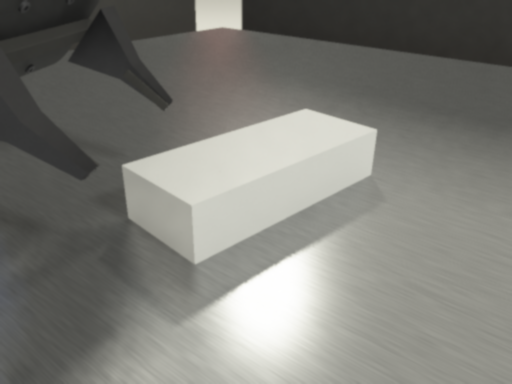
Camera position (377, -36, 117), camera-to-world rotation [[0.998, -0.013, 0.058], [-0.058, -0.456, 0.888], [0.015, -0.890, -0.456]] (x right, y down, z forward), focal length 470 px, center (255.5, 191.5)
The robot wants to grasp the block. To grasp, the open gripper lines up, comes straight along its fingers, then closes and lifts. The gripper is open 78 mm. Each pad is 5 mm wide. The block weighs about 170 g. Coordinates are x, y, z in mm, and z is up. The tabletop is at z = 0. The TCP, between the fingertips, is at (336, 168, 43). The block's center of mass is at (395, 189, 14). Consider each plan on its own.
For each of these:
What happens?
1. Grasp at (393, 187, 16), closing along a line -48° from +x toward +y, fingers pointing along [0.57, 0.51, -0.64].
It's held firmly, and lifts cleanly.
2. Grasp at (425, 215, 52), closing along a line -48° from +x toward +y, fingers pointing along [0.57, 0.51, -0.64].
The fingers miss it, and close on air.
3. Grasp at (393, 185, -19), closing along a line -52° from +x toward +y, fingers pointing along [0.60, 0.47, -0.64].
A finger hits the table on the way in.
